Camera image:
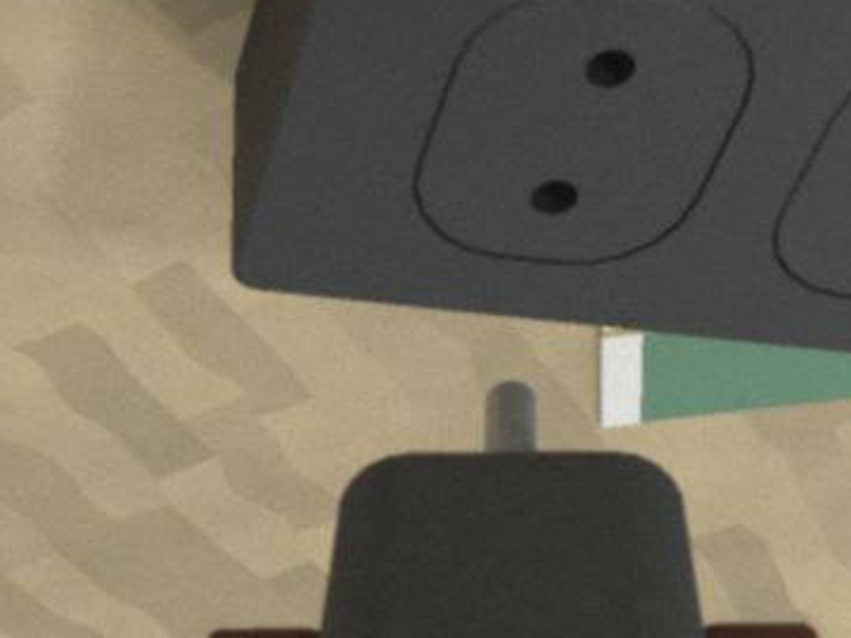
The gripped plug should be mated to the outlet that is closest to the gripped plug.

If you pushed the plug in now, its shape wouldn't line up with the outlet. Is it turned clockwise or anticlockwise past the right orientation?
It's turned anticlockwise past it.
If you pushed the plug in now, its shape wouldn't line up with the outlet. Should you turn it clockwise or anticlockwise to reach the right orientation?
Turn it clockwise.
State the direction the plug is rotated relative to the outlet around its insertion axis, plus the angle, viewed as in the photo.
counterclockwise, 15.5°
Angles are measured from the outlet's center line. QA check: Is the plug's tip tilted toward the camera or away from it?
The tip is tilted 22.6° away from the camera.
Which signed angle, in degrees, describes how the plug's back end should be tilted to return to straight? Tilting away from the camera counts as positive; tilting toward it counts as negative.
+22.6°
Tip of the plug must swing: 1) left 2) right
1
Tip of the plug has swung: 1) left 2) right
2
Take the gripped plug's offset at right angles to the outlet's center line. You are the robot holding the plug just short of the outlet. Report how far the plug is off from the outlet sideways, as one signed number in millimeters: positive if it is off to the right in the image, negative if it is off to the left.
-11.7 mm
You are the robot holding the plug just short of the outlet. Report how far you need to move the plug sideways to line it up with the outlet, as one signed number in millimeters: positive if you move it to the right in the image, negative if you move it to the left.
+11.7 mm
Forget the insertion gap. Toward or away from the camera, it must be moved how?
Away from the camera
